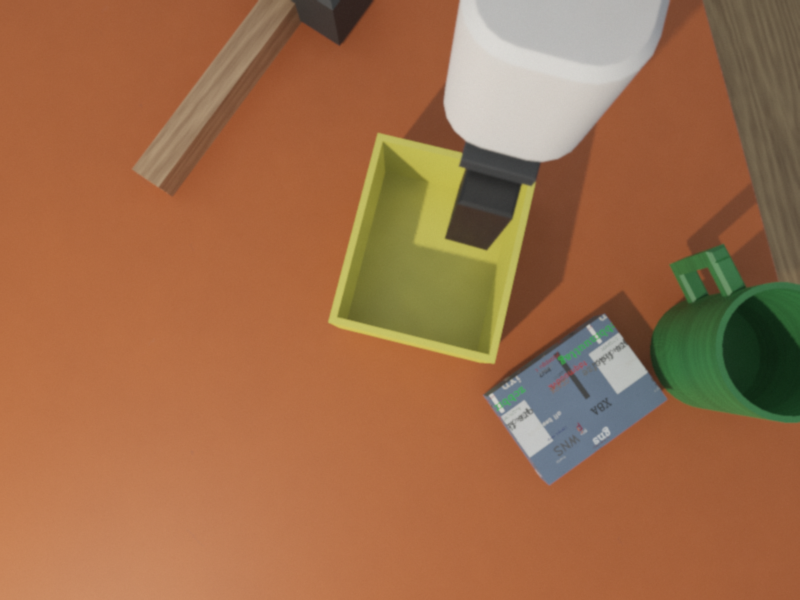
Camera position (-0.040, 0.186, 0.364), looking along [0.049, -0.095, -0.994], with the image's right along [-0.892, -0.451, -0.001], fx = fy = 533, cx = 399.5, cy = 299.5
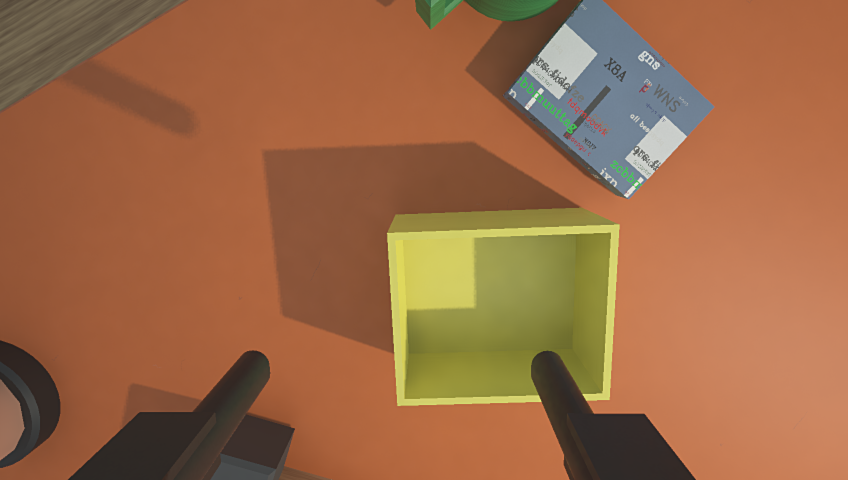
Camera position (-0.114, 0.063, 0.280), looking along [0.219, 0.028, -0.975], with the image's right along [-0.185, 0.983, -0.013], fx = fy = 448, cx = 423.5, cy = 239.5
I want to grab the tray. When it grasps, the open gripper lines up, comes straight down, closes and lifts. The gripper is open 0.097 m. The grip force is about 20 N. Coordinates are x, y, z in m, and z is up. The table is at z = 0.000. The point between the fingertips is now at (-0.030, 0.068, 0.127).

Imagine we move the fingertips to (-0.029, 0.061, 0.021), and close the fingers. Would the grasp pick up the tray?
Yes.

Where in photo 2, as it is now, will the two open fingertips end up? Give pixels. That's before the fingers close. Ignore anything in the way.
(320, 279) and (480, 279)

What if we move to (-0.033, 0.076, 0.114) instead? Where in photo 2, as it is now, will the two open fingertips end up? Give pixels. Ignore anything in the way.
(304, 348) and (545, 348)

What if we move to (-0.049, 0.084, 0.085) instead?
(342, 289) and (554, 289)

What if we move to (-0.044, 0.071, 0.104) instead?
(301, 311) and (533, 311)

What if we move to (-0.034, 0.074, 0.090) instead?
(313, 319) and (527, 319)
